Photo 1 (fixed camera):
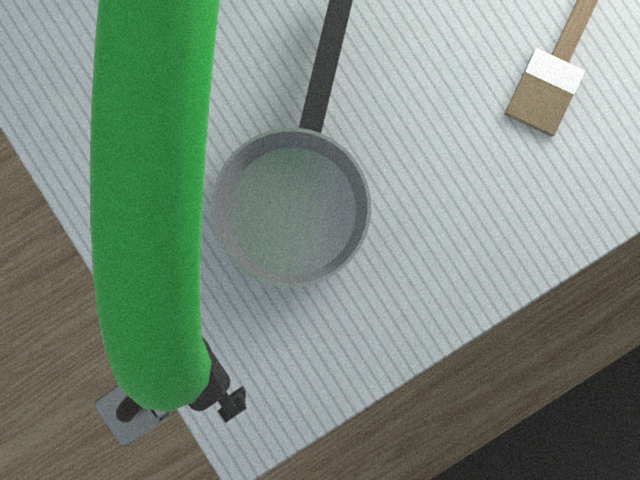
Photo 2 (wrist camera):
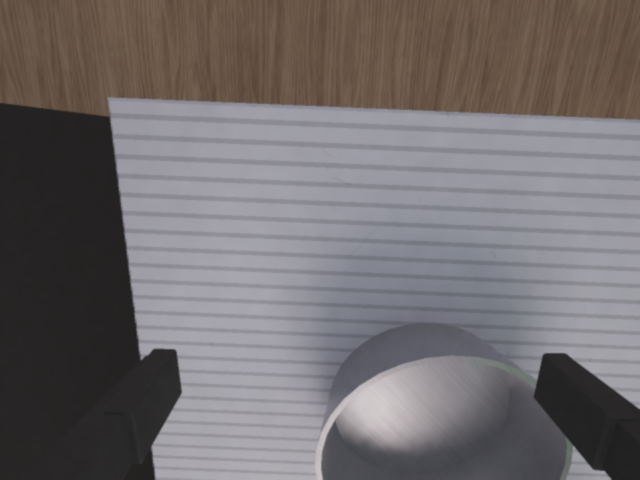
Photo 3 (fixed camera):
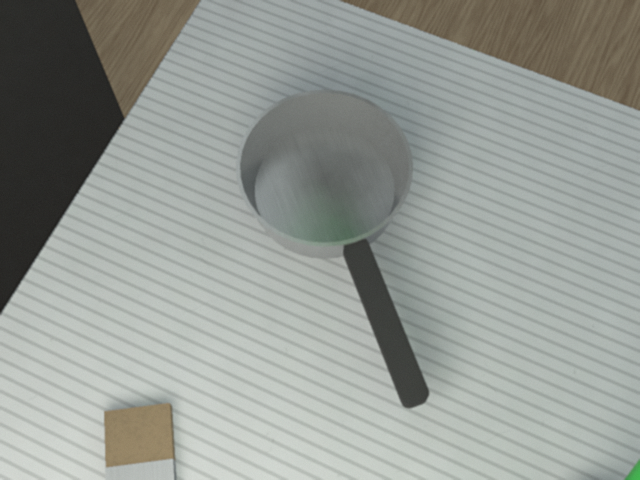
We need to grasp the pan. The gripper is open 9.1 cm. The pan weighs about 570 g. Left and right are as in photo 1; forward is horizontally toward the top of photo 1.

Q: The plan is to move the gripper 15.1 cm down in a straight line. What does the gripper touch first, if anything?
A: The table
